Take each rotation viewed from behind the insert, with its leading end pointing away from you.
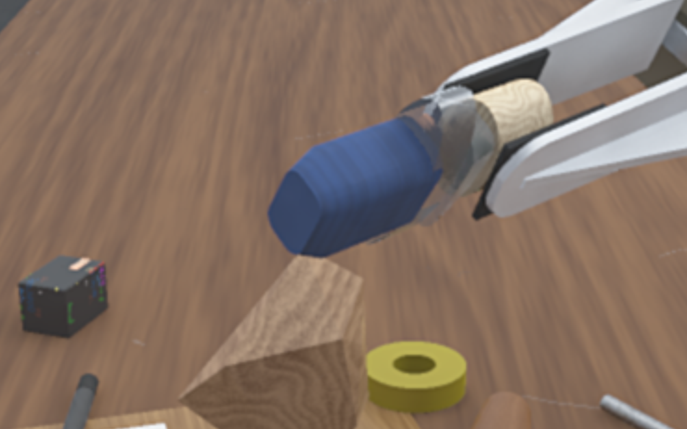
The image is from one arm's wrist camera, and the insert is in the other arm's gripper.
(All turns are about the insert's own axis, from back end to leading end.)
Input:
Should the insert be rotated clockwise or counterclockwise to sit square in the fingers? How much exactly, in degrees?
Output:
Clockwise, 8 degrees
